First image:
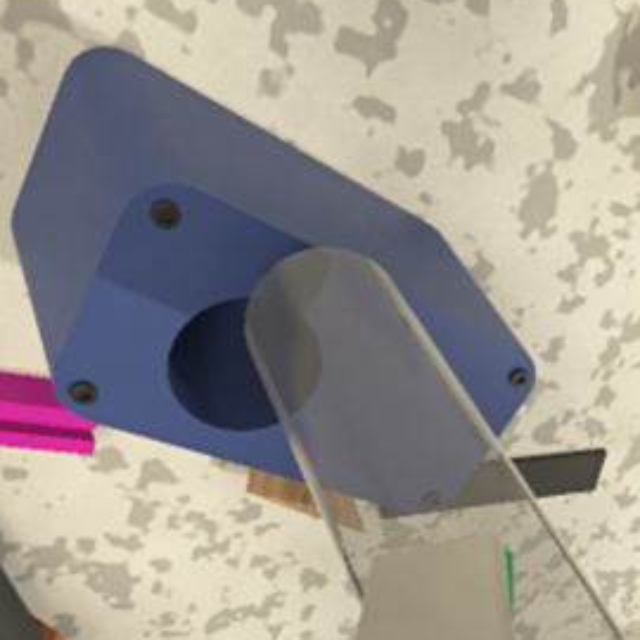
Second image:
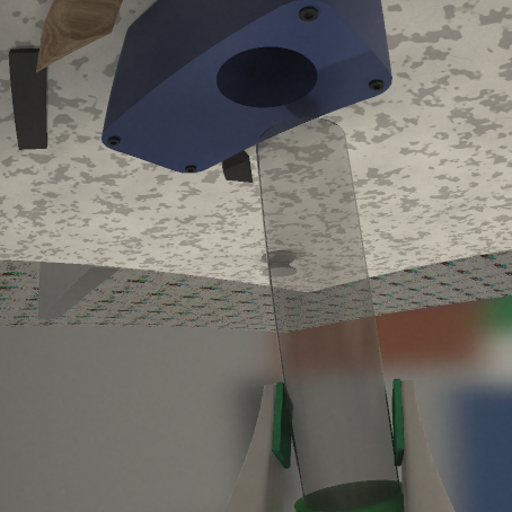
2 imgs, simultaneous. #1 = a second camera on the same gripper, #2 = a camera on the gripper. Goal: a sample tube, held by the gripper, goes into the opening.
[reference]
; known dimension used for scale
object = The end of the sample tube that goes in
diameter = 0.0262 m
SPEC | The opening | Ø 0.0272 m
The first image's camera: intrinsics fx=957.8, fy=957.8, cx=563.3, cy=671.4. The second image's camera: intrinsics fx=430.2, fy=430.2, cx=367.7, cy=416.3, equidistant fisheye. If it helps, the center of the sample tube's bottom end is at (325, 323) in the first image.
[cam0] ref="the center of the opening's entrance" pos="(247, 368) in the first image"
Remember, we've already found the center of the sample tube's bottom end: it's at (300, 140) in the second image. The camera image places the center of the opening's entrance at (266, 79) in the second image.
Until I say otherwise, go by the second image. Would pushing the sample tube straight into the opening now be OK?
No. Tilt the sample tube's rear end 4.5° left, pivoting on its tip. Move the sample tube 9 mm left and 16 mm toward the camera. Then slide it straight in.
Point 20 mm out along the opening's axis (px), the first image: (278, 436)
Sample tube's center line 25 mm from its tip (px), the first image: (369, 405)
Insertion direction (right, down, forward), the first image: [-0.43, -0.74, 0.52]
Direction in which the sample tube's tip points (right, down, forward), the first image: [-0.41, -0.70, 0.58]
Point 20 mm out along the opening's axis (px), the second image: (265, 135)
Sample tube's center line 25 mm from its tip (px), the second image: (310, 213)
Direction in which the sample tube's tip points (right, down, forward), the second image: [-0.15, -0.99, -0.08]
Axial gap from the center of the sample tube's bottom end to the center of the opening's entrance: 12 mm
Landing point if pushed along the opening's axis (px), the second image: (300, 110)
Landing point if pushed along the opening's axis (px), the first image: (304, 285)

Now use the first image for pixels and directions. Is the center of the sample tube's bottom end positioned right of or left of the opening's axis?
Right

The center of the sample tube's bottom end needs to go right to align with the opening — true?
No

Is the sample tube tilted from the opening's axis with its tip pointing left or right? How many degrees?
0.6° right

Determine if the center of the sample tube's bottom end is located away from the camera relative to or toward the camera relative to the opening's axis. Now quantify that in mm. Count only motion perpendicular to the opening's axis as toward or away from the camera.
10 mm toward

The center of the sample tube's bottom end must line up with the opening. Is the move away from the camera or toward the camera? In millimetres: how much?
10 mm away
